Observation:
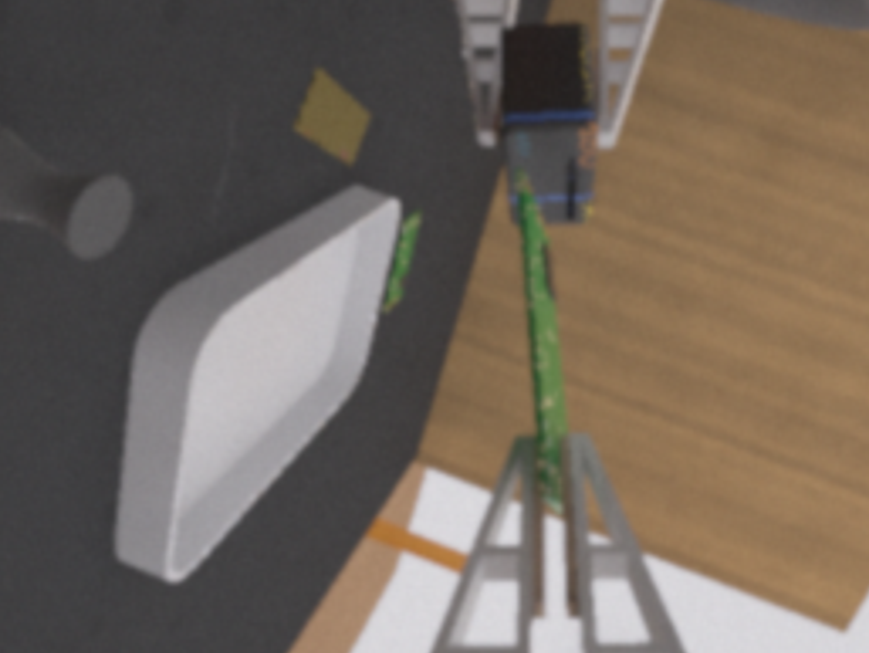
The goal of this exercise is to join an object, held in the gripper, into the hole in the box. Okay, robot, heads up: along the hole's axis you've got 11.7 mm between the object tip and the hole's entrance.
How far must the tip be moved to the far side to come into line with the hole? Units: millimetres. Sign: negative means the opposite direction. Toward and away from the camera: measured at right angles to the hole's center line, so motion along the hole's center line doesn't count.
14.2
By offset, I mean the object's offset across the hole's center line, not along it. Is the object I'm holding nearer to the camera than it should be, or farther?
It's nearer than it should be.
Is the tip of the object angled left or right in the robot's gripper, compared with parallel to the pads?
left
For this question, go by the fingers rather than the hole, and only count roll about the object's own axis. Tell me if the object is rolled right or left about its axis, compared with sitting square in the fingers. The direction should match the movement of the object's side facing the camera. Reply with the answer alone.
left
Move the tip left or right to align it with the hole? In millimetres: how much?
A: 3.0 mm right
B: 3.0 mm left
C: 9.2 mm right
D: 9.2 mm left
C
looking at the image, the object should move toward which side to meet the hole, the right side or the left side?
the right side
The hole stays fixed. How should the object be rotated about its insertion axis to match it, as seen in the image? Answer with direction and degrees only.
clockwise 10.7 degrees
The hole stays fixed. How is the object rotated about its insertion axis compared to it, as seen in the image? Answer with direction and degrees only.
counterclockwise 10.7 degrees
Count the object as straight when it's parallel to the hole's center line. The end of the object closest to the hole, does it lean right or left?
It leans left.
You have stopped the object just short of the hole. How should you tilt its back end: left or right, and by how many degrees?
Left, 2.4°
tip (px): (532, 201)
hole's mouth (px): (571, 190)
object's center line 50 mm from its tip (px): (552, 419)
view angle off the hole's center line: 56.4 deg
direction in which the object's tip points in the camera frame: [-0.08, -0.88, 0.47]
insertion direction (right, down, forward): [-0.04, -0.88, 0.47]
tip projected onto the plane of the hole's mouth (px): (530, 158)
